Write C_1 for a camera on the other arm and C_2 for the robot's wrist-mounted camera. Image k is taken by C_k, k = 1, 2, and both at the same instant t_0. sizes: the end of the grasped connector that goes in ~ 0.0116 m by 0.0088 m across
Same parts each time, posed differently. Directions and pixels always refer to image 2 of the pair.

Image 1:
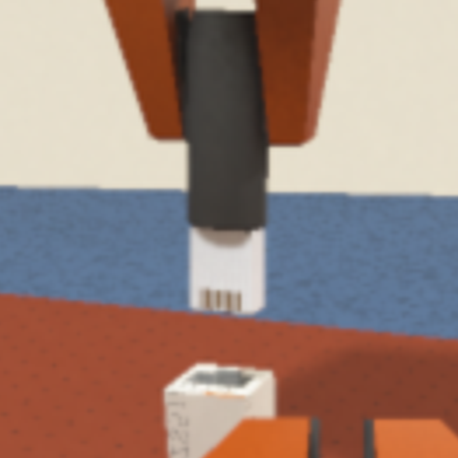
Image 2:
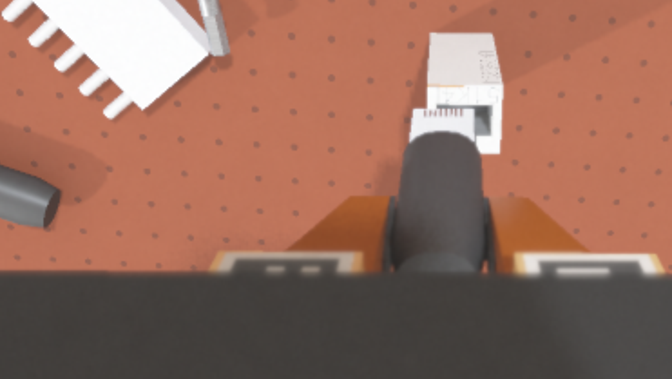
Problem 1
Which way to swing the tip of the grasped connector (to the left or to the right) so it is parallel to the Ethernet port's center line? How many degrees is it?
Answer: 1 deg left

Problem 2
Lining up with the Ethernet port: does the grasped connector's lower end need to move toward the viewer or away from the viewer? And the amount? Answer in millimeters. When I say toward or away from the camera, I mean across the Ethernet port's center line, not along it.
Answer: 5.2 mm away

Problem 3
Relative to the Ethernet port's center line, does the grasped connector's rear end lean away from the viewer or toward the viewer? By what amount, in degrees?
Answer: 5 deg away

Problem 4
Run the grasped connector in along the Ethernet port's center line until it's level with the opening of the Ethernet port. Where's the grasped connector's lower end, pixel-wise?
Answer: [444, 97]

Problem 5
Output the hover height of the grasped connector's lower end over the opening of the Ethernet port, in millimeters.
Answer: 15.6

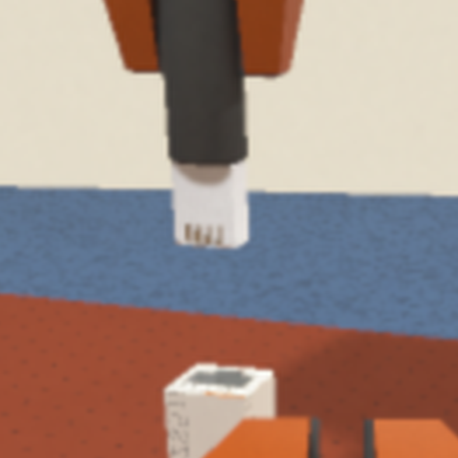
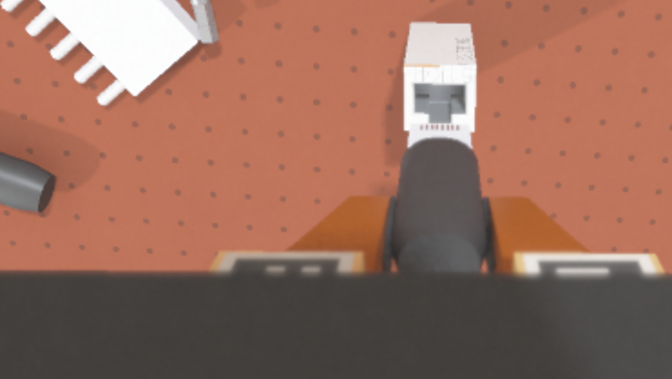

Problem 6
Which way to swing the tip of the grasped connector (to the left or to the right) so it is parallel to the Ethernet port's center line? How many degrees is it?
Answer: 0 deg

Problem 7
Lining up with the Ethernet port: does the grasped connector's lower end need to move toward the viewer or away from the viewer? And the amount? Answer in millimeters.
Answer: 0.0 mm

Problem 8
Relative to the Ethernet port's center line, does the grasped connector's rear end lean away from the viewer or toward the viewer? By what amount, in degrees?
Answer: 0 deg

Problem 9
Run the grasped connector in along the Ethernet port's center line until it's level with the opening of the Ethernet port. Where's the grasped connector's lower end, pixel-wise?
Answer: [440, 99]

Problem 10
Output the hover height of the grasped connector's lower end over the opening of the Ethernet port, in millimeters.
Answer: 26.4
